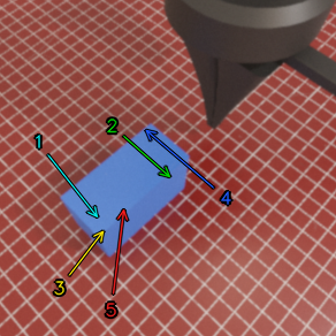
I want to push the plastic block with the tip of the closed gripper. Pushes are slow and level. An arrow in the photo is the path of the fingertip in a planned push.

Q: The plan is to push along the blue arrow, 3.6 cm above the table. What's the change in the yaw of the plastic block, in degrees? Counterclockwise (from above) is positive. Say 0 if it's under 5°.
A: 42
